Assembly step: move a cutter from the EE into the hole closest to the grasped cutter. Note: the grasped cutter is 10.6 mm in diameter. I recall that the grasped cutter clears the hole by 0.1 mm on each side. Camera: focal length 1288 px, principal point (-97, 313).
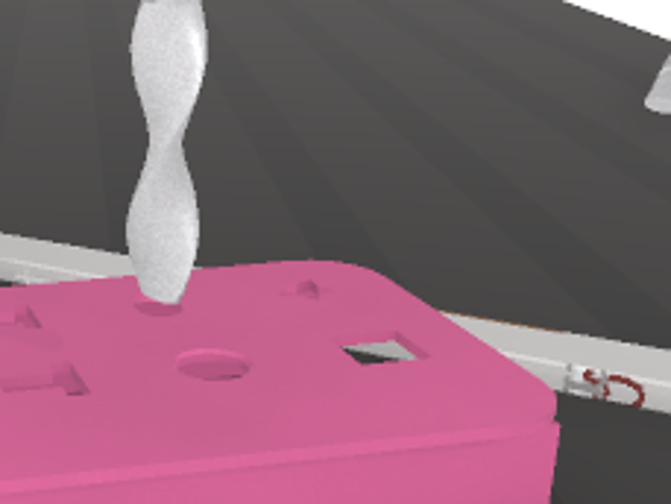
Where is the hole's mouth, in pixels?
(212, 363)

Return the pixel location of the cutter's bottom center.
(160, 293)

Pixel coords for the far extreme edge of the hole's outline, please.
(212, 350)

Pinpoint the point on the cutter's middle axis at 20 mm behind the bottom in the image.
(164, 161)

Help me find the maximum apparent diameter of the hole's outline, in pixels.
73 px

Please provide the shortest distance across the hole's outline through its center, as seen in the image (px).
28 px

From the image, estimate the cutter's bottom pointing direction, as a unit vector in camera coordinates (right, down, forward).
[0.03, 0.95, 0.31]

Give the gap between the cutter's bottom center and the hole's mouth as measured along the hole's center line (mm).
11 mm

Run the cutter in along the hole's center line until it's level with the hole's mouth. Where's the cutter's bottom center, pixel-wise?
(158, 359)

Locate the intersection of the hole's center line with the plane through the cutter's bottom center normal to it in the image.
(215, 297)

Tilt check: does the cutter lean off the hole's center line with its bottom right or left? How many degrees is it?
0°
